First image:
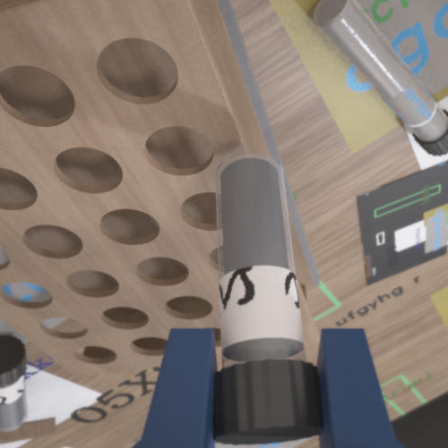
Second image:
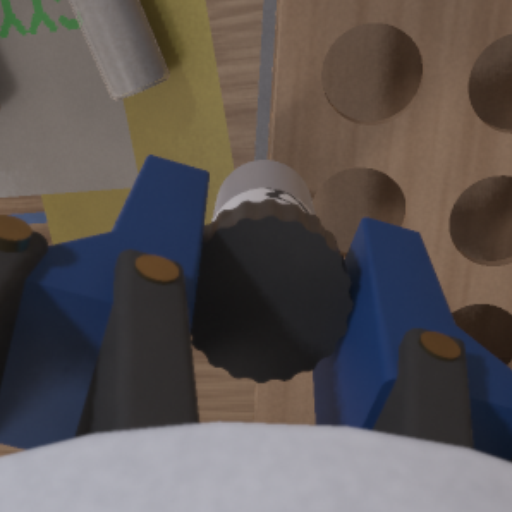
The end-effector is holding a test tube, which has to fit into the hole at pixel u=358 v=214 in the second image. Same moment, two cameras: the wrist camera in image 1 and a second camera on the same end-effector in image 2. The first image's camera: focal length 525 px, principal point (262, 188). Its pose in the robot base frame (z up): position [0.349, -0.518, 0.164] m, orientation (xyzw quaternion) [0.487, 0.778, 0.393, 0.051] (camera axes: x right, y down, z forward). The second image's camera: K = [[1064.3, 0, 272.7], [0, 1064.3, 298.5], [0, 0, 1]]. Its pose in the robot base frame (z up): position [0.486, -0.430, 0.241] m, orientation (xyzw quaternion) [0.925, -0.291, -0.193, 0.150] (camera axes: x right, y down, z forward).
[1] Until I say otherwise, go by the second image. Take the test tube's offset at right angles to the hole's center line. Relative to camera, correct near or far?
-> Far
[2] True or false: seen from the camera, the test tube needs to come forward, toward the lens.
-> False
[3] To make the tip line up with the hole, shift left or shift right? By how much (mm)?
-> 16.9 mm right
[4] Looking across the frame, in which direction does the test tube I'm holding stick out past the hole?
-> To the left.
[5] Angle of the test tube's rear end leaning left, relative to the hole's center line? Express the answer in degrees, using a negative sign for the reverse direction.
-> -1
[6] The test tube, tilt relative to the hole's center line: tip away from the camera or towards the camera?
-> Away
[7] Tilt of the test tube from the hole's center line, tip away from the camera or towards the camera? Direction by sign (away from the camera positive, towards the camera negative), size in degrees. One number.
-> 9
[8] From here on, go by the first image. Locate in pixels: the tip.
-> (248, 170)
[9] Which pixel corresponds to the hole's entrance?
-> (179, 152)
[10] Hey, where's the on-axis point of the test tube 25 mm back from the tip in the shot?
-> (256, 261)
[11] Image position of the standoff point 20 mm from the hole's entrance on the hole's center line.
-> (173, 210)
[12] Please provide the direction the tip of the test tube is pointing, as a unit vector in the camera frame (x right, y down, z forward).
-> [-0.08, -0.84, 0.54]
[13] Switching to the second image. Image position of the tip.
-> (264, 206)
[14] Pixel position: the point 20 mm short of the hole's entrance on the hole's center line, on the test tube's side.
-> (368, 255)
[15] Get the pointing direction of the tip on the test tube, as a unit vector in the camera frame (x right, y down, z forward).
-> [-0.01, -0.27, 0.96]
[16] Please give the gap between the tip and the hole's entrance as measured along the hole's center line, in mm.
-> 8.5
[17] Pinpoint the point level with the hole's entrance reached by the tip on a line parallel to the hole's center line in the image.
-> (264, 191)
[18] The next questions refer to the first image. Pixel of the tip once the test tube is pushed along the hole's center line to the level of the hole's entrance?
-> (248, 147)
